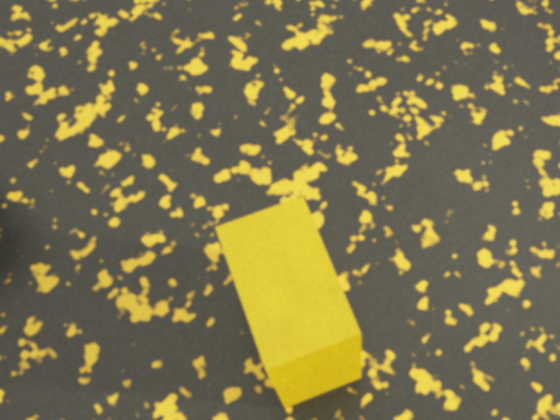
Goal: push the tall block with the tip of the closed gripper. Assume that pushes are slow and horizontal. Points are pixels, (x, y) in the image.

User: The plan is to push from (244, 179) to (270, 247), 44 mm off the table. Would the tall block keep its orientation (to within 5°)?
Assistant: Yes
